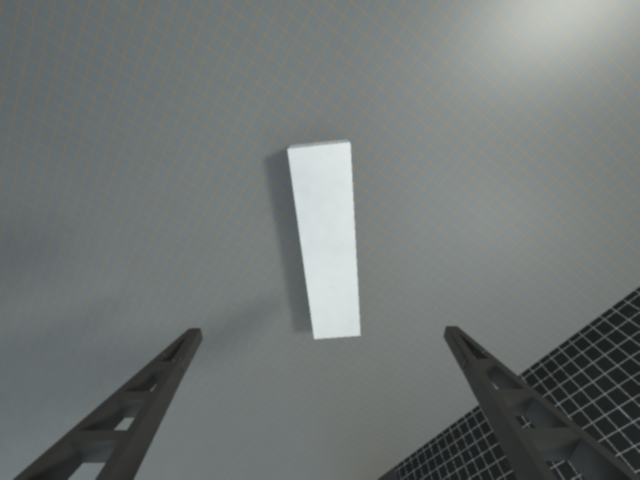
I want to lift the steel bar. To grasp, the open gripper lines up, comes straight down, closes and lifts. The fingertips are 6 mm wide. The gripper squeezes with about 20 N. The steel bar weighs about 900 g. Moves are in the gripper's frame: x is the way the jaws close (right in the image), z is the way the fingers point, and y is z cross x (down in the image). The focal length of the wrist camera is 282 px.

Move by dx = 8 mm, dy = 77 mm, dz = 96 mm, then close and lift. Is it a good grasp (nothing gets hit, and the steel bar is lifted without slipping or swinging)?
No.

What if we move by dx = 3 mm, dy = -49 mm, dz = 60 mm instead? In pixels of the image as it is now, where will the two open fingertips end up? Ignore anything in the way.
[231, 189] and [421, 186]

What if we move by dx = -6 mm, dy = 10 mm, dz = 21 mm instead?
[210, 320] and [414, 318]

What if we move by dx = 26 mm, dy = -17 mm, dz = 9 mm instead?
[261, 289] and [502, 287]

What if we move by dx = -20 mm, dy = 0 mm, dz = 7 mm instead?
[164, 323] and [394, 321]
